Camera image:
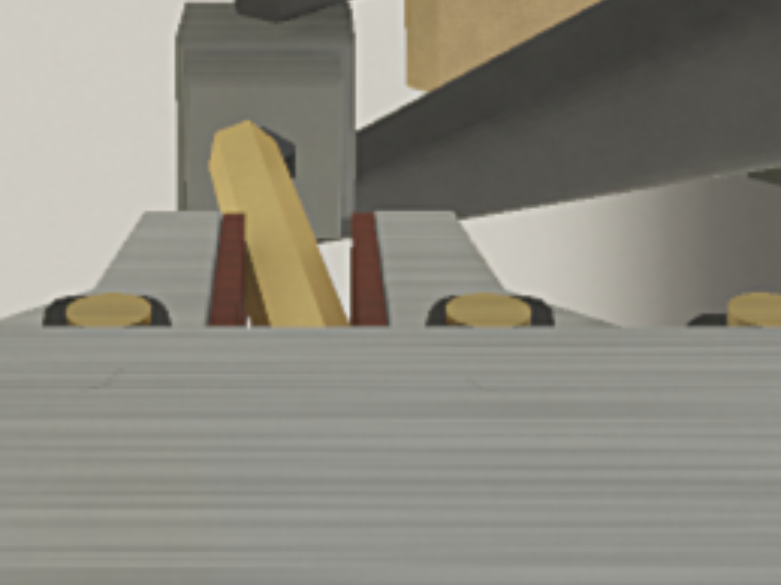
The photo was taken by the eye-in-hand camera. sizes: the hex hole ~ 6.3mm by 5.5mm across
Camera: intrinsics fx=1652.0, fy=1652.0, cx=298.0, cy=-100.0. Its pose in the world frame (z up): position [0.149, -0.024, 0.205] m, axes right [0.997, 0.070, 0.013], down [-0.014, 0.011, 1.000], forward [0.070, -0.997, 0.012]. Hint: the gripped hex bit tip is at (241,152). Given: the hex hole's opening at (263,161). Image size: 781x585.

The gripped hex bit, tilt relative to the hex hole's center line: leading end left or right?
Left
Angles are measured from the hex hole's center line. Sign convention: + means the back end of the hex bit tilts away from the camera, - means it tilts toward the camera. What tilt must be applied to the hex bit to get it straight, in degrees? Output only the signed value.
+3
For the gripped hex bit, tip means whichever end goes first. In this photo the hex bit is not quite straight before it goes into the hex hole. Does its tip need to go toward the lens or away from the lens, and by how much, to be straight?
Toward the lens, 3°
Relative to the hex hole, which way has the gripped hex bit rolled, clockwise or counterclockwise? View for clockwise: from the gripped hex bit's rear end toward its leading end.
Clockwise
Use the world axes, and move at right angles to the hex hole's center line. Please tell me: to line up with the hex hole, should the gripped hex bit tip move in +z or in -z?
+z
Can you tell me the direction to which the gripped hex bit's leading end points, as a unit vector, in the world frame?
[-0.06, -0.99, -0.13]
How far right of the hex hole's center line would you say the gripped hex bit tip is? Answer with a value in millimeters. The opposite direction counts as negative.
-1.9
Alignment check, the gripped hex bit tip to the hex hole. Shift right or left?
Right
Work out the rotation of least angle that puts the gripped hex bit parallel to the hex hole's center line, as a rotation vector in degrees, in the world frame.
[2, -1, 7]
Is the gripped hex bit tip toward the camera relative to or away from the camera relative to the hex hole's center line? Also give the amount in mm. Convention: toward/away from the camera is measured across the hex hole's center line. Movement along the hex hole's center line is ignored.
Toward, 2.5 mm
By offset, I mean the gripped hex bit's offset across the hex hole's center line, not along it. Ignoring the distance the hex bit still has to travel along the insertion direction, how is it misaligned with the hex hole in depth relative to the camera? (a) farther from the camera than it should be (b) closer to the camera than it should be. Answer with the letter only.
b
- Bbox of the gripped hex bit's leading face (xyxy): [209, 120, 274, 184]
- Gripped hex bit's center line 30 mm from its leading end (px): (284,282)
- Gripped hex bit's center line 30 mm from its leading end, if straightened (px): (226,299)
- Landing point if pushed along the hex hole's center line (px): (244,131)
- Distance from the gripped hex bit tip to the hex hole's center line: 3.2 mm
